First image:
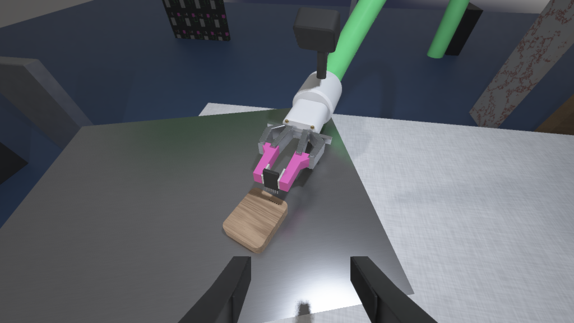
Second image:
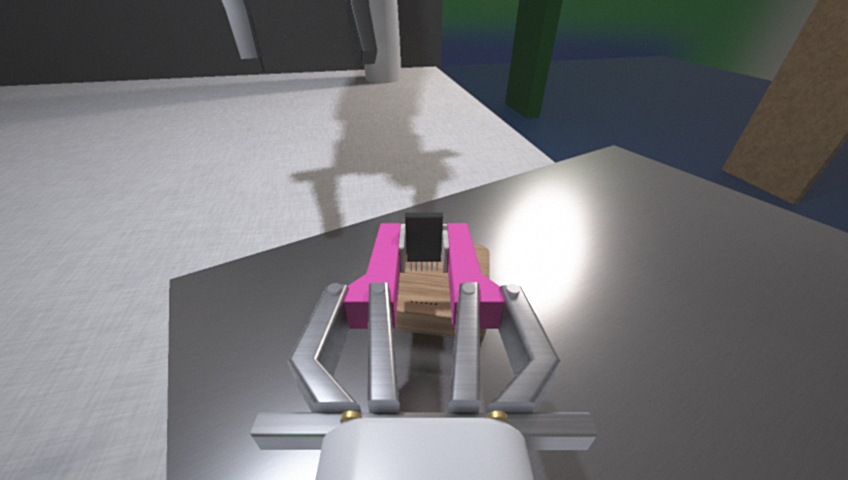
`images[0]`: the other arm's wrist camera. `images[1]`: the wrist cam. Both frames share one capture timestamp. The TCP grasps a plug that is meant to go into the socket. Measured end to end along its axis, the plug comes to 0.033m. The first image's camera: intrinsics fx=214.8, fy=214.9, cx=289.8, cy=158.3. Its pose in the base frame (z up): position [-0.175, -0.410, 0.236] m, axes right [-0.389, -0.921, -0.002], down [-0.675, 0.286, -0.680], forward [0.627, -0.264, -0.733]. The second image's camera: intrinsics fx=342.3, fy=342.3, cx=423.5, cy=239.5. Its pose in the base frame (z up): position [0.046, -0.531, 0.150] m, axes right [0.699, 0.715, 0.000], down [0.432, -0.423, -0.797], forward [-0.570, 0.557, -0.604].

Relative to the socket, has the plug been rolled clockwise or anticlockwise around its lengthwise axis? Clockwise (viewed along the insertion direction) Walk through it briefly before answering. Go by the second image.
Across its lower end, its midline runs from (410, 270) to (437, 270)
Matched to the socket, that would run from (410, 268) to (437, 271)
So it's rolled about 9° anticlockwise
Answer: anticlockwise
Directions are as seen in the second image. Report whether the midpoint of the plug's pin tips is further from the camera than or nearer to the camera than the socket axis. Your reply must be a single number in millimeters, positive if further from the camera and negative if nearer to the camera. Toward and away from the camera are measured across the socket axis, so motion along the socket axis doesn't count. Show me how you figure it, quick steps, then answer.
The second image: lower end at (423, 270), socket at (423, 302)
The first image: lower end at (272, 191), socket at (273, 202)
Let g be the gap along the axis, d the offset away from the second image's camera, and s the offset to the right in the second image
s ≈ 0.1 mm
In the second image it looks 15.5 mm out along the axis: 0.67 g + 0.74 d = 15.5
In the first image it looks 11.2 mm out along the axis: 0.53 g - 0.74 d + 0.42 s = 11.2
Solving: g = 22.2 mm, d = 0.8 mm
Answer: +0.8
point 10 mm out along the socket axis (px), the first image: (273, 197)
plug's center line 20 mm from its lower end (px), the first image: (271, 180)
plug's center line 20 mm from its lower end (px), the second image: (424, 238)
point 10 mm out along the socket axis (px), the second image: (423, 289)
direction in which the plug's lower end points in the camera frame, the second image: [0.00, 0.77, 0.64]
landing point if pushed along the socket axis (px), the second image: (423, 301)
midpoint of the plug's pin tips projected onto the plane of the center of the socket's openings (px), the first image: (273, 202)
